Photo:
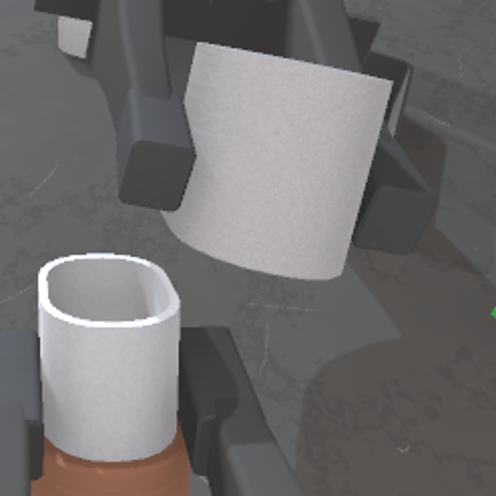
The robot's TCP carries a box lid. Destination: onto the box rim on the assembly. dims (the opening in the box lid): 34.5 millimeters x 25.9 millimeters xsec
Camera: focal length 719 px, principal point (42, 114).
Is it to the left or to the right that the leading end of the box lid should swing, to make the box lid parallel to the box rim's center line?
Right

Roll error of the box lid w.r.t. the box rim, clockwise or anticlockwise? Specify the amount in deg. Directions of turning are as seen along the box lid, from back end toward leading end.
2° clockwise

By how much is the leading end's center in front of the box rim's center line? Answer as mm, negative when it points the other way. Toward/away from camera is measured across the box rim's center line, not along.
-11.3

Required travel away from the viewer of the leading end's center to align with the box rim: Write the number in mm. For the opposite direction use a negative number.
-11.3

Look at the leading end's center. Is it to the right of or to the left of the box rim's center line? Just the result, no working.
Right

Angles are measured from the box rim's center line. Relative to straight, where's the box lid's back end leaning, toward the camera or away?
It's leaning away from the camera.

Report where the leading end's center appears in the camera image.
(245, 236)

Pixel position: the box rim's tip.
(105, 286)

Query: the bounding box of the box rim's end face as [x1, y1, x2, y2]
[38, 254, 180, 327]

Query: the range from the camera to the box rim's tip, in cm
13.4 cm

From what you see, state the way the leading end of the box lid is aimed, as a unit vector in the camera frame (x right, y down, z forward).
[-0.19, 0.97, 0.16]

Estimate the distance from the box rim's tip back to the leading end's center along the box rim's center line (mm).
7.0

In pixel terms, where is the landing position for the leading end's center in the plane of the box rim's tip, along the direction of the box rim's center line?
(243, 272)

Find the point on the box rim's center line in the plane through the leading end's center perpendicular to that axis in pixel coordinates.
(106, 249)
